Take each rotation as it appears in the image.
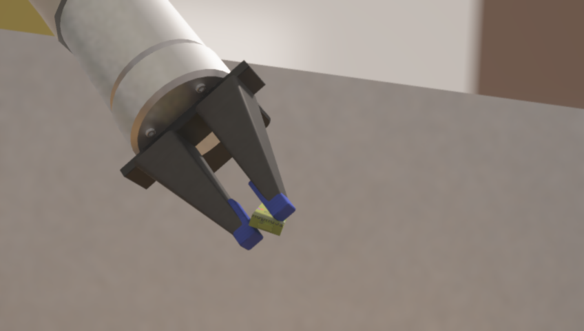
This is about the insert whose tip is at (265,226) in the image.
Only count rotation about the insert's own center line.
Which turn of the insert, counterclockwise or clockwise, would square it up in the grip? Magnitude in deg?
30 deg clockwise
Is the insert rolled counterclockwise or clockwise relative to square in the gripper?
counterclockwise
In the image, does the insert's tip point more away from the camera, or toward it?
toward
